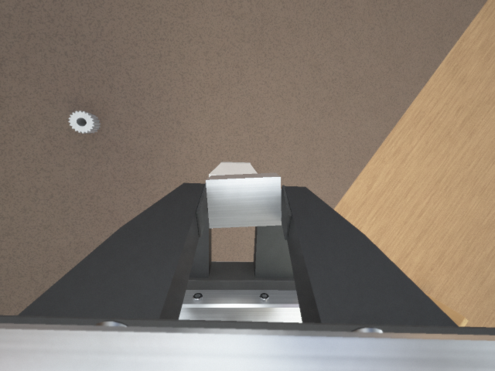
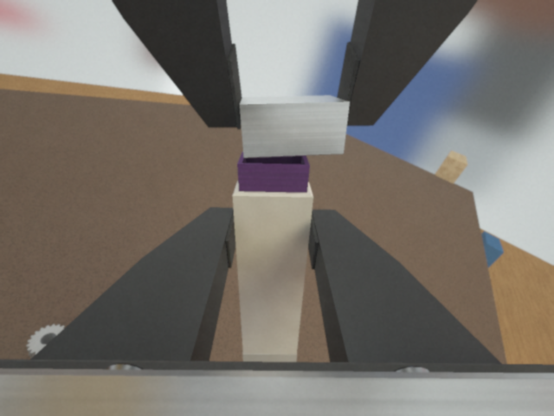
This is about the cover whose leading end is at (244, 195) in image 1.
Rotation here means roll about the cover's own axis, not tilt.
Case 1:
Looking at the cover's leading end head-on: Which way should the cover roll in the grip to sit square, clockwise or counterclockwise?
counterclockwise
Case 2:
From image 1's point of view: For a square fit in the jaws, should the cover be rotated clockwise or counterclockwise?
clockwise
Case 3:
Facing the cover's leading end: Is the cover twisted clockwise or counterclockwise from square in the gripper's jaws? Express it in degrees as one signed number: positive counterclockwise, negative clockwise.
-4
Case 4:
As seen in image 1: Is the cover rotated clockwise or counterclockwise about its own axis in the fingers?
counterclockwise
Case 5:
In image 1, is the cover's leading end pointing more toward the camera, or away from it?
away
